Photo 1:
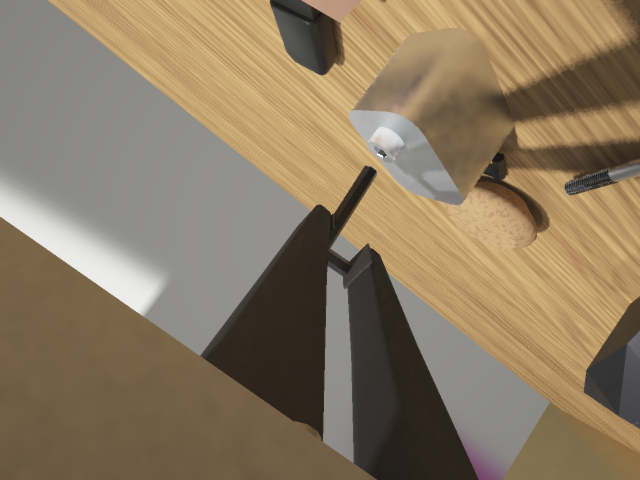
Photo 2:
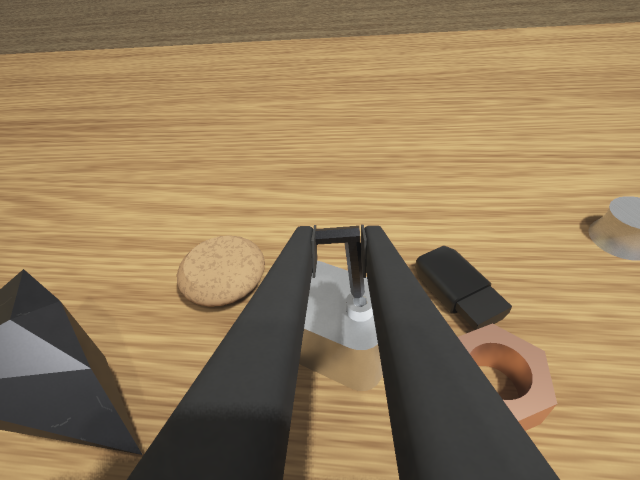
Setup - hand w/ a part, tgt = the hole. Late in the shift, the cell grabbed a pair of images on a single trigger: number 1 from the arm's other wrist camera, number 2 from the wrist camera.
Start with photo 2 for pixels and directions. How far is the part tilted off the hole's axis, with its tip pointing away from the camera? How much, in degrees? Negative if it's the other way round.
2.7
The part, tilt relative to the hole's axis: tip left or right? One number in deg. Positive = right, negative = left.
2.6
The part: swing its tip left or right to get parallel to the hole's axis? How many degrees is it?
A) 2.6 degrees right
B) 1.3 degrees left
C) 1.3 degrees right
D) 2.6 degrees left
D
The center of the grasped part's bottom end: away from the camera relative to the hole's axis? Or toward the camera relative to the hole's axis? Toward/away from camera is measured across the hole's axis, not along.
Toward
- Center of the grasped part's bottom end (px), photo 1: (371, 169)
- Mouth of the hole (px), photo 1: (379, 152)
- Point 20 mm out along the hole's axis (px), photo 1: (347, 196)
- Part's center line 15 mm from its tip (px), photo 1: (349, 204)
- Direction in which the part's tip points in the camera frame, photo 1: [0.53, -0.83, 0.15]
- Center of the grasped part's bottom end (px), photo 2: (357, 293)
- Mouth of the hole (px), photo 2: (359, 300)
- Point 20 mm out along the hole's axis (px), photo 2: (359, 268)
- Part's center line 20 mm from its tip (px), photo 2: (354, 261)
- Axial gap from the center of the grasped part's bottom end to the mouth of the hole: 7.6 mm
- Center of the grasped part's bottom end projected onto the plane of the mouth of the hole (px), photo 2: (358, 304)
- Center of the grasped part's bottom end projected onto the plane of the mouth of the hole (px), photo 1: (383, 152)
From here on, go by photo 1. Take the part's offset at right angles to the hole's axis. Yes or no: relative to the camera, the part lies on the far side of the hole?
No
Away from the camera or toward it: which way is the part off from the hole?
toward
